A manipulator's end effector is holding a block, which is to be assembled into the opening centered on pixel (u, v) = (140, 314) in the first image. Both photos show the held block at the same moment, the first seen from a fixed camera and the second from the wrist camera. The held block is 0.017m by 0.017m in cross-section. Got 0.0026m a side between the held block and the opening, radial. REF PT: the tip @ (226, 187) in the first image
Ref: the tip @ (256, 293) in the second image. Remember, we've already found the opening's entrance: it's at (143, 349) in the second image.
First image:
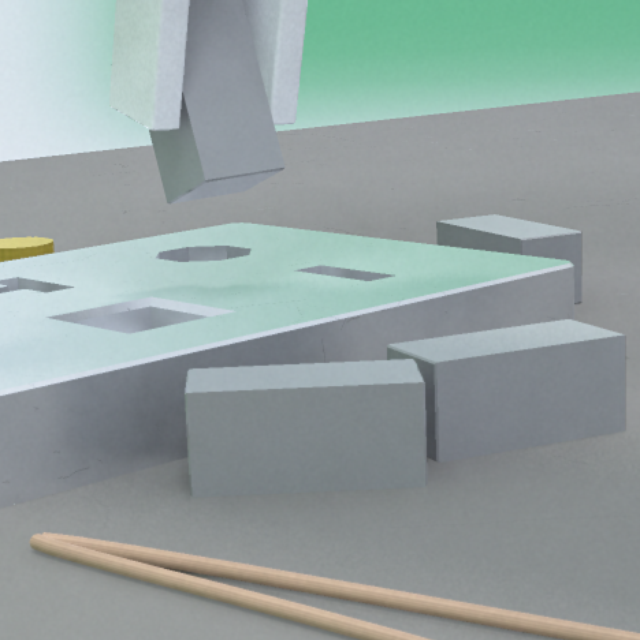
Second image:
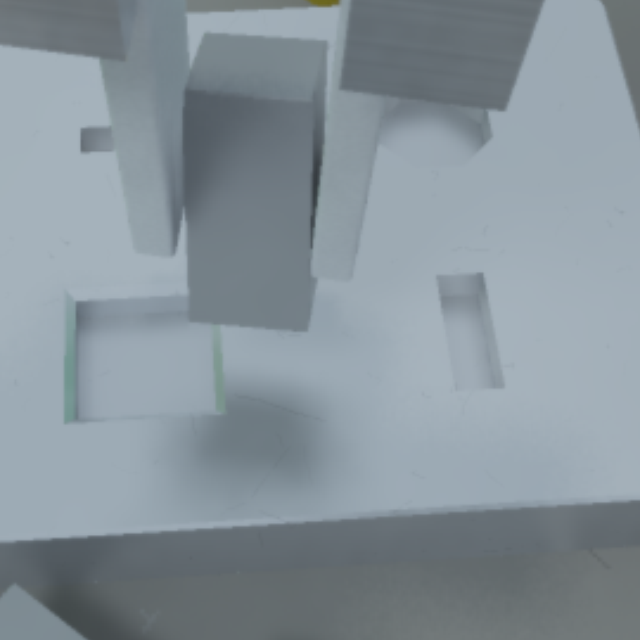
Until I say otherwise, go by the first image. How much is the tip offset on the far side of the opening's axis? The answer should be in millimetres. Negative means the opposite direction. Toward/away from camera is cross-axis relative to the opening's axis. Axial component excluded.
+7.5
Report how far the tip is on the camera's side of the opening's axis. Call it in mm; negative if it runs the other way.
-7.5
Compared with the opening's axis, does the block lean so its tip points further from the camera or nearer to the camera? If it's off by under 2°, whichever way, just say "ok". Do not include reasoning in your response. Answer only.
Nearer
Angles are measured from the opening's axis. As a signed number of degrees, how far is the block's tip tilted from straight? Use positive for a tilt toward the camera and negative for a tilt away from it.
+16°
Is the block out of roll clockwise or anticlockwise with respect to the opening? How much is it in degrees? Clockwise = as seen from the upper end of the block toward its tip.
12° clockwise
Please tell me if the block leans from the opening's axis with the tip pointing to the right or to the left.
Right
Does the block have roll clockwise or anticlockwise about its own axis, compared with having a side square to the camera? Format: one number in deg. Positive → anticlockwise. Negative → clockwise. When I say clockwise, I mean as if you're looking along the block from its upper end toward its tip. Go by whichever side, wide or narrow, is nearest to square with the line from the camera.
+29
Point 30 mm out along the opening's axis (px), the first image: (131, 153)
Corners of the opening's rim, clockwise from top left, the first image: (56, 317), (150, 298), (225, 311), (130, 331)
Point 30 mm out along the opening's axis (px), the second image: (128, 240)
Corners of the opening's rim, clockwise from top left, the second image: (74, 296), (209, 288), (215, 406), (73, 414)
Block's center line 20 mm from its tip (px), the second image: (256, 177)
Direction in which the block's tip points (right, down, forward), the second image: [-0.01, 0.81, 0.59]
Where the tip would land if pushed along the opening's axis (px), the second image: (257, 369)
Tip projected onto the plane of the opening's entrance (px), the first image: (231, 302)
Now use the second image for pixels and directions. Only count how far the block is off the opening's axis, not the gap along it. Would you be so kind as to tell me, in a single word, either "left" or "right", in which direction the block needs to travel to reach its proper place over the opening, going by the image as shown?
left
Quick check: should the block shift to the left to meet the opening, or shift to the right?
It should shift to the left.
